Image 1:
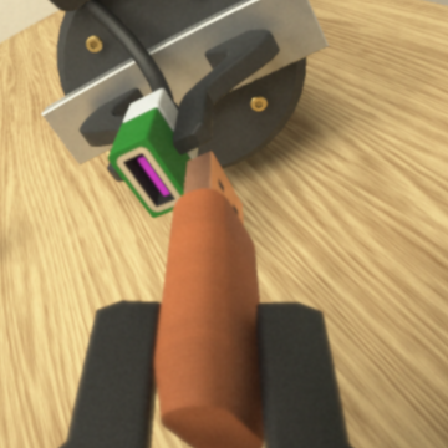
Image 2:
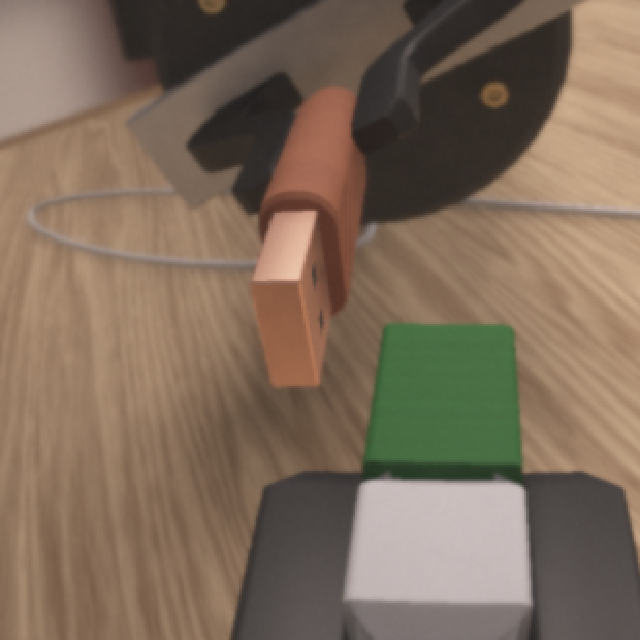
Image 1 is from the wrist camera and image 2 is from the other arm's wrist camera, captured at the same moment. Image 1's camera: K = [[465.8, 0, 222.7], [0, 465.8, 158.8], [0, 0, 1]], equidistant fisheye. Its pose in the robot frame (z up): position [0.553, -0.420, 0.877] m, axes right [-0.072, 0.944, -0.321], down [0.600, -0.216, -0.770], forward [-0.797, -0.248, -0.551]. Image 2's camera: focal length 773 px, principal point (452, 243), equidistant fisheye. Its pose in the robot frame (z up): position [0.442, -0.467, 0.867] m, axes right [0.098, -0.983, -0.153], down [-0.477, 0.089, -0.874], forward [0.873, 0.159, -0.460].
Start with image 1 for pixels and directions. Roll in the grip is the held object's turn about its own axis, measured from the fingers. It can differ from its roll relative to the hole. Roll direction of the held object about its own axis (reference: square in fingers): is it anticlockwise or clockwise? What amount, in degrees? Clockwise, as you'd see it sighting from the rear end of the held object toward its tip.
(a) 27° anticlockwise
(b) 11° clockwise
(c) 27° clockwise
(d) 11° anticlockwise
a
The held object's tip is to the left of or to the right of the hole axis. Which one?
Right
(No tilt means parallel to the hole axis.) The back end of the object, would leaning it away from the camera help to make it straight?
Yes
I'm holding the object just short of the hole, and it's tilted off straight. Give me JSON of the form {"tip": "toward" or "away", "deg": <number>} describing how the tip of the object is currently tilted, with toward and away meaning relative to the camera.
{"tip": "away", "deg": 2}
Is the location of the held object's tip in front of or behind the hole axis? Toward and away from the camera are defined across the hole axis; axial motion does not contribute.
In front
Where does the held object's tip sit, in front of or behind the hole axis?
In front
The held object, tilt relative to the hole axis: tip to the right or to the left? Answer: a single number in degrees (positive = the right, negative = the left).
-2
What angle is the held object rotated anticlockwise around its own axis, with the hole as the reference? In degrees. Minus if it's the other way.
-2
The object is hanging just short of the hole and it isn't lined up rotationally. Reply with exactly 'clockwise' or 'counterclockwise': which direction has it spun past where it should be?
clockwise
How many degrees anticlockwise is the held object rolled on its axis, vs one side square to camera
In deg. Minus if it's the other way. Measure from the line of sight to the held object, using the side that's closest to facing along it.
27
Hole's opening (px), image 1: (149, 180)
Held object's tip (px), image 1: (215, 183)
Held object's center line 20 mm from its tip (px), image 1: (215, 267)
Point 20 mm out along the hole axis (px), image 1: (130, 253)
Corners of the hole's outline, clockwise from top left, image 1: (122, 161), (142, 152), (176, 199), (156, 207)
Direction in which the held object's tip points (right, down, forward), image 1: [-0.01, -0.51, 0.86]
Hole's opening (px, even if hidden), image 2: (448, 411)
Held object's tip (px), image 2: (285, 337)
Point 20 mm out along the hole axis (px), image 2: (454, 268)
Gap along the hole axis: 9.2 mm
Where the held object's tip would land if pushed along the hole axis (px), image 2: (262, 409)
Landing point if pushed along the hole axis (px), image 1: (217, 154)
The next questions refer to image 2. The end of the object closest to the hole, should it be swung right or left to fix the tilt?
It should be swung left.
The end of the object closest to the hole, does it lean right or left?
It leans right.
